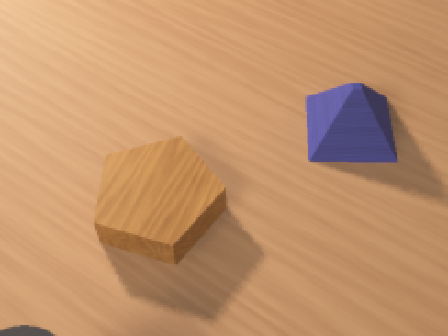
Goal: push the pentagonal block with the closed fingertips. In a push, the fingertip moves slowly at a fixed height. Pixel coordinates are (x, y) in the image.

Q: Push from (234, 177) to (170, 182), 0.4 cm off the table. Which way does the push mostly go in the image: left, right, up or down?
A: left

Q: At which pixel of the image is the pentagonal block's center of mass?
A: (157, 198)

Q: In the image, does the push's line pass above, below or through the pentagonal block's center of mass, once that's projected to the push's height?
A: Above it

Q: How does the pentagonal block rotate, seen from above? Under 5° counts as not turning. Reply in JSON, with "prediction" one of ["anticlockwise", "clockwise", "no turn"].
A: {"prediction": "anticlockwise"}
